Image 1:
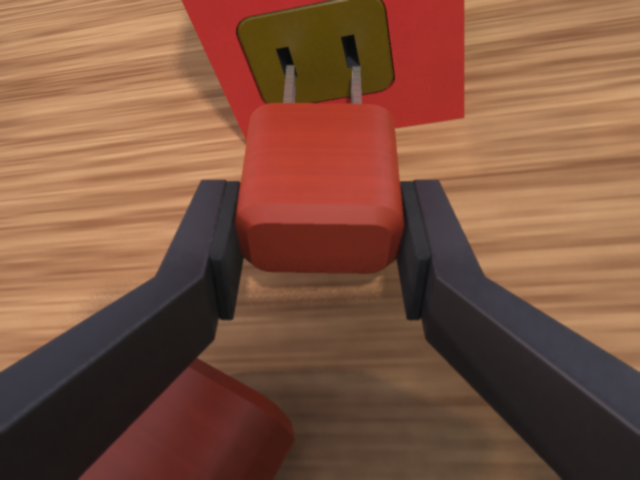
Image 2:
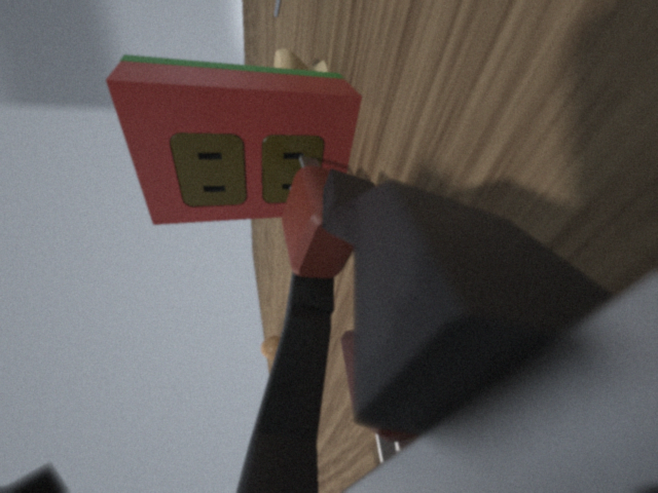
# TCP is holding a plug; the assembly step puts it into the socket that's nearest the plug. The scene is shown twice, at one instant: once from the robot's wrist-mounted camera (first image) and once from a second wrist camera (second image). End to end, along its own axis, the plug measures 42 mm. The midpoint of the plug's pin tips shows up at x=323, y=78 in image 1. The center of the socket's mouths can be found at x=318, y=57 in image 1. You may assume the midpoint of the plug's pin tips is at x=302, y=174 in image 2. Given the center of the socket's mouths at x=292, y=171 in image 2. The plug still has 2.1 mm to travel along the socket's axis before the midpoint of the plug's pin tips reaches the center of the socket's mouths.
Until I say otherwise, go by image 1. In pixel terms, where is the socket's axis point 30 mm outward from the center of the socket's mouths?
x=316, y=173

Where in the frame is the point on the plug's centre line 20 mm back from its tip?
x=321, y=149

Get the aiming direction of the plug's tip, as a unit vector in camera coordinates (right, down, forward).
[0.02, -0.80, 0.60]

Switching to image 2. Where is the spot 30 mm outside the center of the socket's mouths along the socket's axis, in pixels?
x=311, y=221

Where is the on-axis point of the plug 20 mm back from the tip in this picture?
x=313, y=205

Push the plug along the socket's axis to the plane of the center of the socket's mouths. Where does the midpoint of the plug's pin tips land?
x=301, y=171

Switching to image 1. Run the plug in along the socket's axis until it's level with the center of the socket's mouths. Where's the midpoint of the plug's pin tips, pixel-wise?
x=323, y=71

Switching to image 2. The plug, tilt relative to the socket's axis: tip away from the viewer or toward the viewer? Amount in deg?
0.8° away

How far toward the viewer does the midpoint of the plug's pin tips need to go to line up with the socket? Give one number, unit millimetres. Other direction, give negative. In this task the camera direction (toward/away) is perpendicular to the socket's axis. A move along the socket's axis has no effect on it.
1

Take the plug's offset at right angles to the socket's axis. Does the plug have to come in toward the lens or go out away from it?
in

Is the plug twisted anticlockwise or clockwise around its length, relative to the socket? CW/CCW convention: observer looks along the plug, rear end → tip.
Clockwise

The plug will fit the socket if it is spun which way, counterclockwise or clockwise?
counterclockwise

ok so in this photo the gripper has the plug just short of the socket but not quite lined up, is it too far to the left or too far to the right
too far to the right

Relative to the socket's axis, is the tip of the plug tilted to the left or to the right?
Right

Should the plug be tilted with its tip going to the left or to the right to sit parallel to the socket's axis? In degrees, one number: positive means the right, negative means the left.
-2.2

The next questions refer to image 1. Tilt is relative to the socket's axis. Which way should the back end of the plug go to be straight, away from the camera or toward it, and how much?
Away from the camera, 2.2 degrees.

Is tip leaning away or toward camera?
away
